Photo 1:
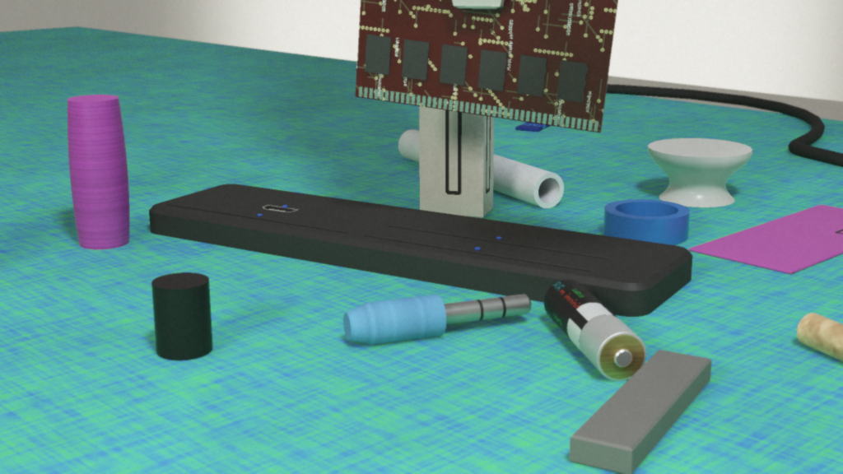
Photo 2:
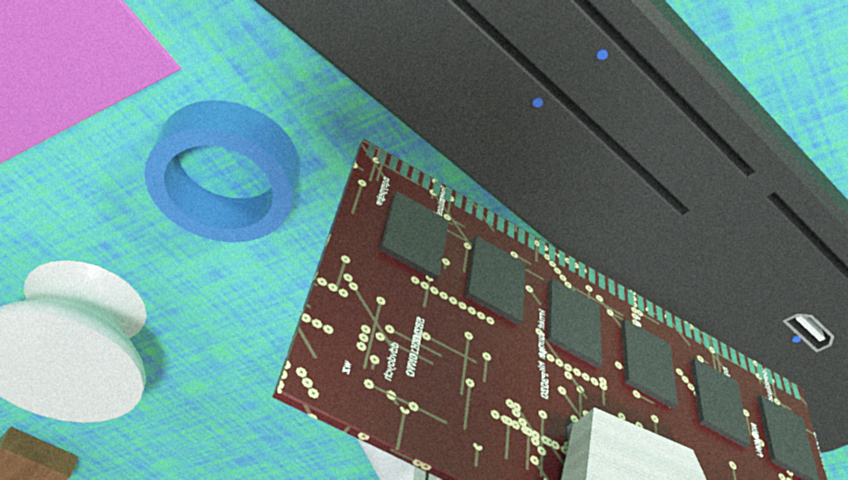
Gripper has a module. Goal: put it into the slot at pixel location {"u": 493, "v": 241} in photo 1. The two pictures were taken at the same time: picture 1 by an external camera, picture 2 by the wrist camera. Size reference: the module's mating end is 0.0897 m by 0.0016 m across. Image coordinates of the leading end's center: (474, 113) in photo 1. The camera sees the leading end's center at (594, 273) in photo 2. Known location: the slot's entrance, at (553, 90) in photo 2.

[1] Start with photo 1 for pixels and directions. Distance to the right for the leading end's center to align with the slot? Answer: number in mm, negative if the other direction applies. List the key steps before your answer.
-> Leading end at (474, 113), slot at (493, 241)
Gap along the axis ≈ 45.8 mm
Pushed straight in, it lands at (474, 238)
Its miss has a component of 19.7 px to the left
Scale that way ≈ 2.76 px/mm
Offset = 19.7 / 2.76 = 7.1 mm
So: +7.1

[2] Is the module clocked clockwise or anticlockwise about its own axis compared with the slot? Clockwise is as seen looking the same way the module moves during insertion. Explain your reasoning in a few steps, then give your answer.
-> Across its leading end, its midline runs from (361, 97) to (594, 131)
Matched to the slot, that would run from (374, 91) to (585, 138)
So it's rolled about 14° anticlockwise
So: Anticlockwise

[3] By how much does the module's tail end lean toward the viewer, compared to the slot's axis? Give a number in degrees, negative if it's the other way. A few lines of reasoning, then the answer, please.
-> If it were straight, the module would be seen about 81° from end-on
It's seen about 75° from end-on
Its tail end leans 81 - 75 = 6° toward the viewer, so its leading end points away from the viewer
So: +6
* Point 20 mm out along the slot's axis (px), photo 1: (494, 187)
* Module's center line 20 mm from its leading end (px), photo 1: (480, 58)
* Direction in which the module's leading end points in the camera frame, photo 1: [-0.07, 0.93, 0.35]
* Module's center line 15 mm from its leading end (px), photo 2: (596, 334)
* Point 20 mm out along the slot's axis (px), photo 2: (556, 152)
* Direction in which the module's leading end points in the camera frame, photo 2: [0.12, -0.60, 0.79]
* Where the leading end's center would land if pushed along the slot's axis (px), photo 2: (580, 112)

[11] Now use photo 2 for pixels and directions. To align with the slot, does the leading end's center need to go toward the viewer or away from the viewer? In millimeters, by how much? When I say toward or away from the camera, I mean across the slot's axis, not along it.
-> 6.1 mm toward

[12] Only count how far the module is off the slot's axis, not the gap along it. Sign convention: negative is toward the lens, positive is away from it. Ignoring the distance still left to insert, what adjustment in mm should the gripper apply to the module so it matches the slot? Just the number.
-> -6.1
